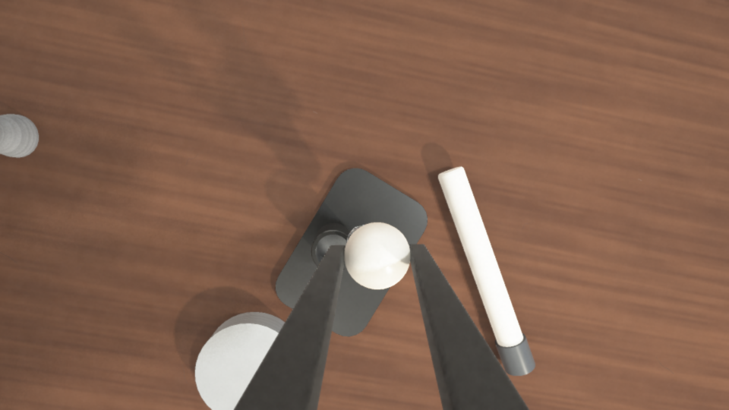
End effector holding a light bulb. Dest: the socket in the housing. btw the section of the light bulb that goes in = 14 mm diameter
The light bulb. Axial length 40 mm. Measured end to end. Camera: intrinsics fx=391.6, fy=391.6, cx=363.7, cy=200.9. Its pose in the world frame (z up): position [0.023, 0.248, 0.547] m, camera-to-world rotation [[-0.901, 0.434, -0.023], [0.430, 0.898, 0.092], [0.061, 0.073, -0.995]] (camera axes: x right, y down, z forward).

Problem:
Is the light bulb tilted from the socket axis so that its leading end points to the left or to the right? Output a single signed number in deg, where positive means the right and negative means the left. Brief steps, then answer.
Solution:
Leading end at [362, 241]
30 mm back along its center line: [378, 256]
If it were straight, that would be at [368, 256]
The difference has a component of 10.1 px to the right
At about 2.98 px/mm, that's 10.1 / 2.98 = 3.4 mm
Its rear end leans asin(3.4 / 30) = 7° that way, so its leading end points to the left
=> -7
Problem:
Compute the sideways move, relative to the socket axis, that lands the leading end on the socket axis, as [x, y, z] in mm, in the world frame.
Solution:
[13.3, -0.9, 0.0]
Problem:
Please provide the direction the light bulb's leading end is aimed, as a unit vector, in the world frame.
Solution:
[0.10, -0.05, -0.99]
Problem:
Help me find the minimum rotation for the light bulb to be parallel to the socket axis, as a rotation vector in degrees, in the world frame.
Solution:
[3, 6, 0]
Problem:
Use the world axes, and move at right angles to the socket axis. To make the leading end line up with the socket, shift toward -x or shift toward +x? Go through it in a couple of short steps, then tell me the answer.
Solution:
Move to the right ≈ -12.4 mm, along [-0.90, 0.43, 0.00]
Move toward the bottom of the picture ≈ 4.9 mm, along [0.43, 0.90, 0.00]
x: -12.4 × -0.9 + 4.9 × 0.43 = 13.3 mm
=> +x
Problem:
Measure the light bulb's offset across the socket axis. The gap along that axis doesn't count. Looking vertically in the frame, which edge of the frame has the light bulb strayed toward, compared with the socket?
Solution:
The top edge
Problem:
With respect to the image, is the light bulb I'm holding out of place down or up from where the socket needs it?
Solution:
up
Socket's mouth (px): [332, 251]
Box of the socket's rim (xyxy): [315, 234, 350, 268]
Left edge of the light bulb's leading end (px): [346, 241]
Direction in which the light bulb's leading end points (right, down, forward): [-0.17, -0.07, 0.98]
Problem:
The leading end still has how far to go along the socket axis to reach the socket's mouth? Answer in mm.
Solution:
Can't tell exactly when looking along the axis: roughly 0 to 9 mm. A side view would settle it.
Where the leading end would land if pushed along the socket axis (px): [362, 239]
